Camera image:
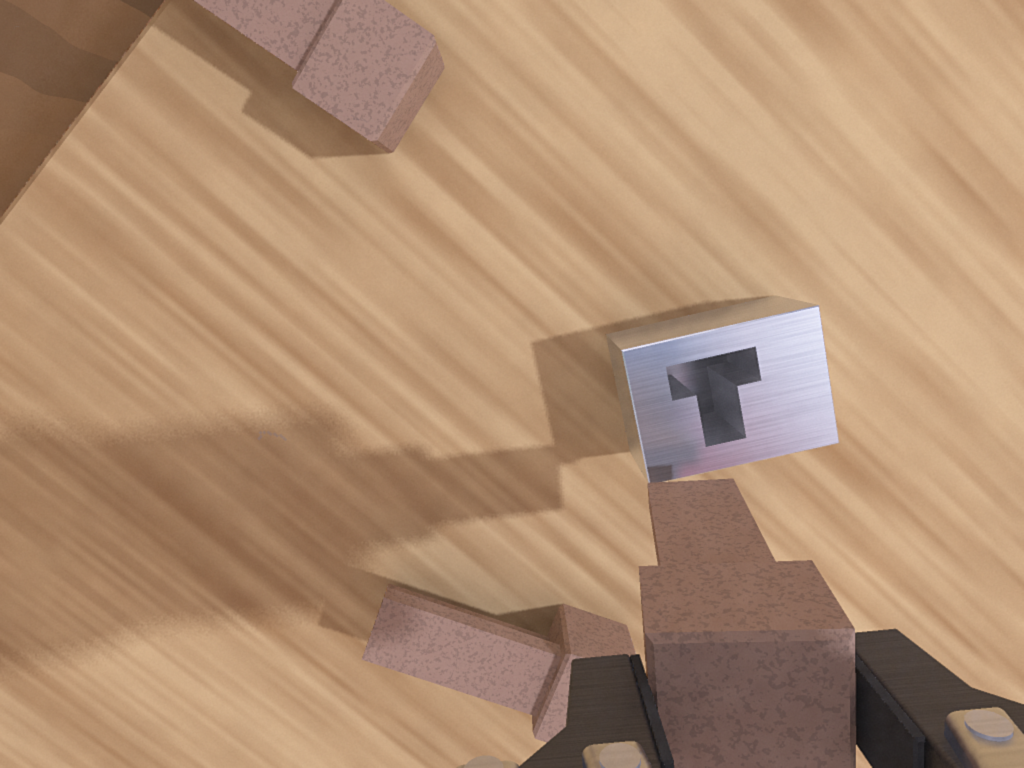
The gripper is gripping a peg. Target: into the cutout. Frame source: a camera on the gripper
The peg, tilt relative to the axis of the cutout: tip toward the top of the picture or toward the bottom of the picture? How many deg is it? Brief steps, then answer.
Tip at (692, 520)
50 mm back along its center line: (727, 640)
If it were straight, that would be at (771, 641)
The difference has a component of 1.0 px toward the bottom of the picture
At about 5.78 px/mm, that's 1.0 / 5.78 = 0.2 mm
Its rear end leans asin(0.2 / 50) = 0° that way
Answer: 0 degrees
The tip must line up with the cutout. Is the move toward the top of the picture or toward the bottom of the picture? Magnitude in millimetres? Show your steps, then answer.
Tip at (692, 520), cutout at (718, 400)
Gap along the axis ≈ 13.1 mm
Pushed straight in, it lands at (678, 499)
Its miss has a component of 99.5 px toward the bottom of the picture
Scale that way ≈ 4.03 px/mm
Offset = 99.5 / 4.03 = 24.7 mm
Answer: Up, 24.7 mm
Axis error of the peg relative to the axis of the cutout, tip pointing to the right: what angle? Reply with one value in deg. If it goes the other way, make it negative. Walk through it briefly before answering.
Tip at (692, 520)
50 mm back along its center line: (727, 640)
If it were straight, that would be at (771, 641)
The difference has a component of 42.7 px to the left
At about 6.31 px/mm, that's 42.7 / 6.31 = 6.8 mm
Its rear end leans asin(6.8 / 50) = 8° that way, so its tip points to the right
Answer: +8
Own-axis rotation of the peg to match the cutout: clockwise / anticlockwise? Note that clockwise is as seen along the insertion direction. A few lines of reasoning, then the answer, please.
Across its tip, its midline runs from (649, 522) to (735, 518)
Matched to the cutout, that would run from (650, 527) to (734, 513)
So it's rolled about 7° clockwise
Answer: Anticlockwise
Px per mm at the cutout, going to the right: 4.2
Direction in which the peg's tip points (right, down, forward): [0.13, -0.20, 0.97]
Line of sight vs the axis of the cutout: 21 degrees
